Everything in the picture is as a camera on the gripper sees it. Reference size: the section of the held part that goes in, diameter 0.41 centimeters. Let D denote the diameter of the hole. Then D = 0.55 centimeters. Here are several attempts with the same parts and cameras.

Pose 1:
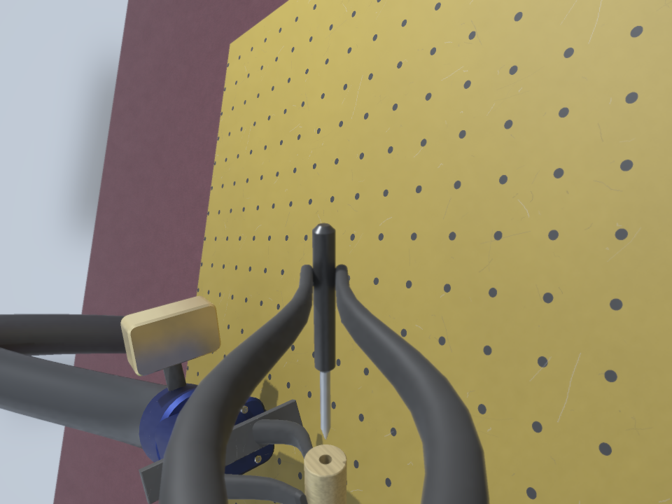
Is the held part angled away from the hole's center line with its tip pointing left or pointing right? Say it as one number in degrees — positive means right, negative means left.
0

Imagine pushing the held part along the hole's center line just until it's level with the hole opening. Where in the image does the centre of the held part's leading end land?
[325, 460]

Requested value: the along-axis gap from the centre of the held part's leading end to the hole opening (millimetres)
11

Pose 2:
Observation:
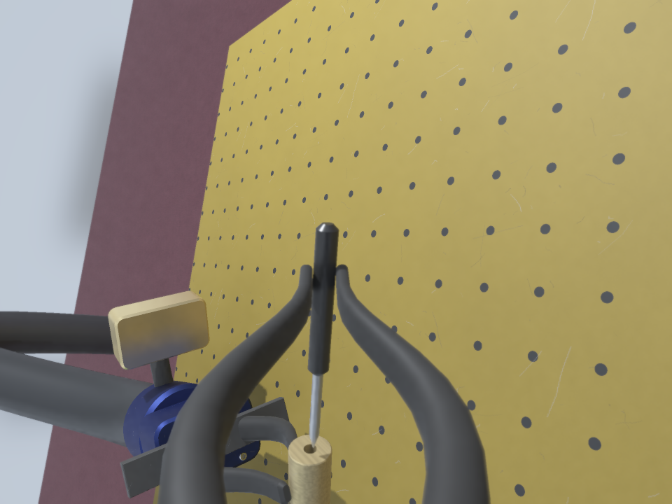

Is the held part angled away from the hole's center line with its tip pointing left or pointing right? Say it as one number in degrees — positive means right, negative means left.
-2

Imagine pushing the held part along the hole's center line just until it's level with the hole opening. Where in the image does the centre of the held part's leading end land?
[313, 455]

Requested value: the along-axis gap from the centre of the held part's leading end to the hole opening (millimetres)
4

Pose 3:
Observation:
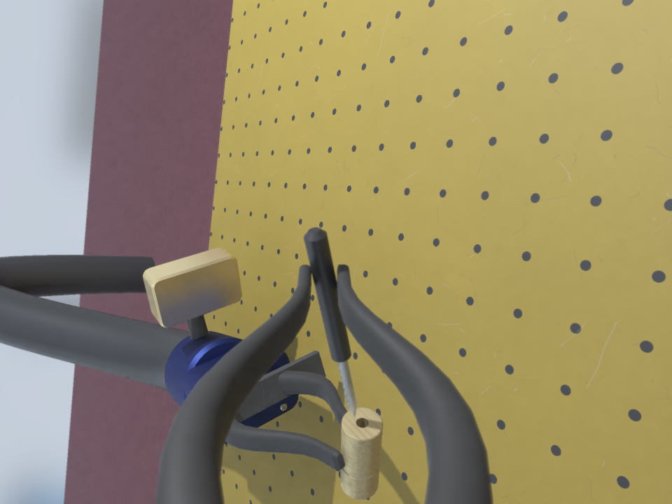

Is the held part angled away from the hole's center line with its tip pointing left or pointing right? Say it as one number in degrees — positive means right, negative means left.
10

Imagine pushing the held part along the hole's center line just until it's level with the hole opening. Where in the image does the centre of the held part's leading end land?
[354, 420]

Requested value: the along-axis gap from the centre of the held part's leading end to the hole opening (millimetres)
3

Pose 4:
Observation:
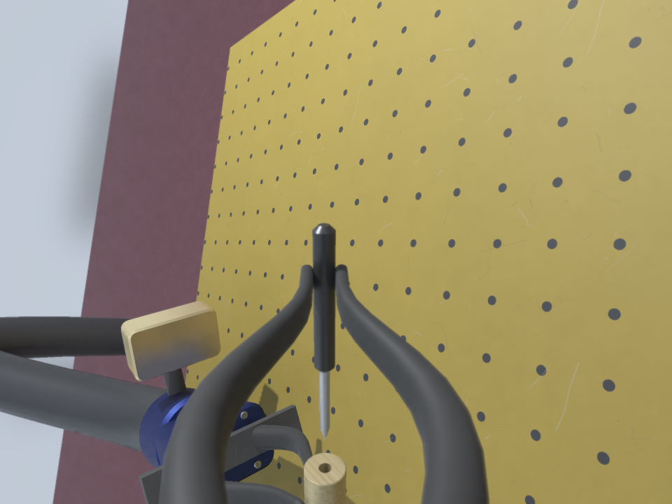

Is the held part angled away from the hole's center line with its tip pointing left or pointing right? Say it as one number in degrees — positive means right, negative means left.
0

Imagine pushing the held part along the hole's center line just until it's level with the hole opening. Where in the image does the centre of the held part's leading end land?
[325, 467]

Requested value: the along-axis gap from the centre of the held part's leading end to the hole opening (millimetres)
15

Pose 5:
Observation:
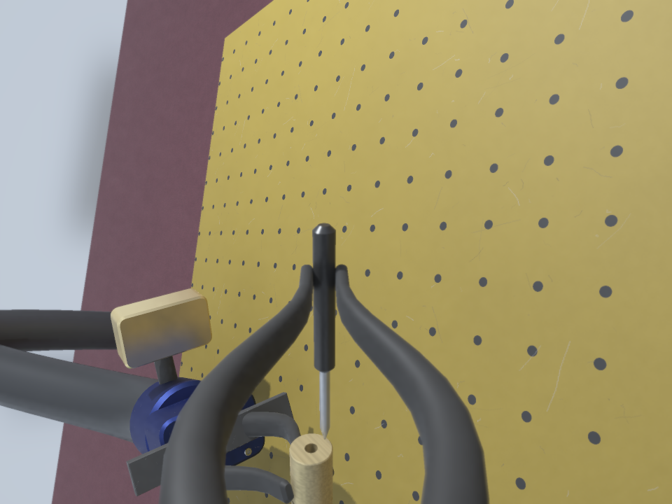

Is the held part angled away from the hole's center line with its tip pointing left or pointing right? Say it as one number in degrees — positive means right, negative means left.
0

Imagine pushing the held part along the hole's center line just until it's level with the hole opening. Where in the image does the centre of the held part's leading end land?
[325, 448]

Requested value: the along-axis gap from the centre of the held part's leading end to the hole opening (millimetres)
5

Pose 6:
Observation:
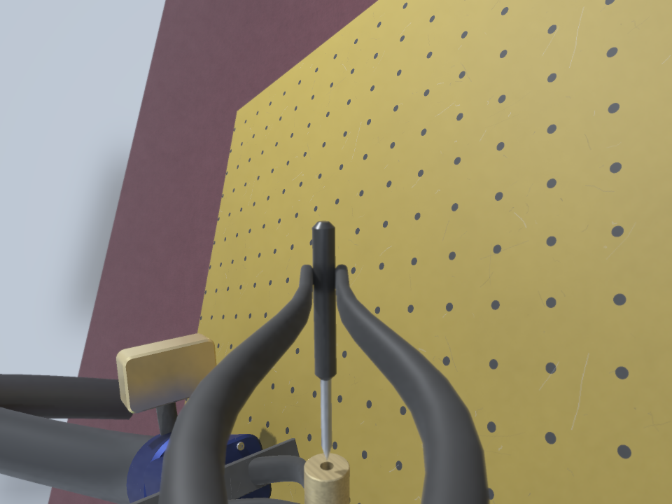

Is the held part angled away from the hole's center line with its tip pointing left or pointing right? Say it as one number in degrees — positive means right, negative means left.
1

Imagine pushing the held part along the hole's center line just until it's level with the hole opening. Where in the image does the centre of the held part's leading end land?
[327, 471]

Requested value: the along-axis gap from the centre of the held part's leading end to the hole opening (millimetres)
5

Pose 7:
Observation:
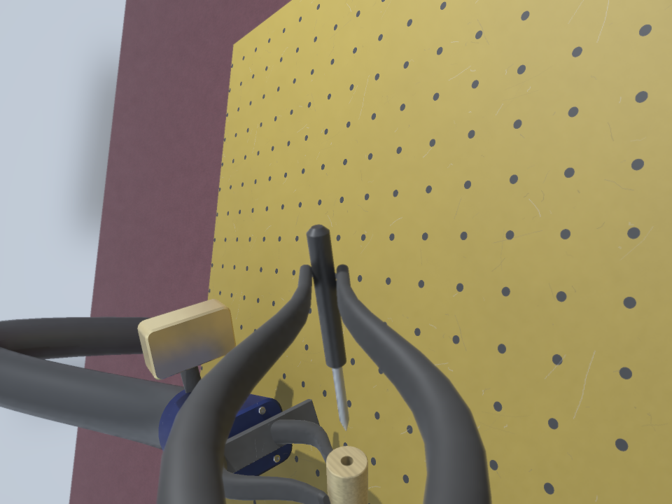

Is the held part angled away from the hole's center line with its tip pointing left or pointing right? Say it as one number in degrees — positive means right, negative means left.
5

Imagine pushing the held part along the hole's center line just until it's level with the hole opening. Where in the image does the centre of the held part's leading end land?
[346, 459]

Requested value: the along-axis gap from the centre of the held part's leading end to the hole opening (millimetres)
16

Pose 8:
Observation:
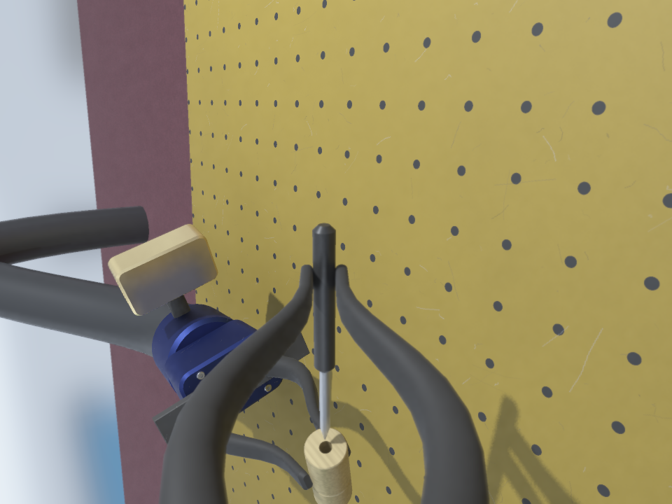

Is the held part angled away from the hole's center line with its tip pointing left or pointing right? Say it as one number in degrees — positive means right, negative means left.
-7

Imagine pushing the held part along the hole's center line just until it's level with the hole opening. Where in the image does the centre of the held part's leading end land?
[325, 442]

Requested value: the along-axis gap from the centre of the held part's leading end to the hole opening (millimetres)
3
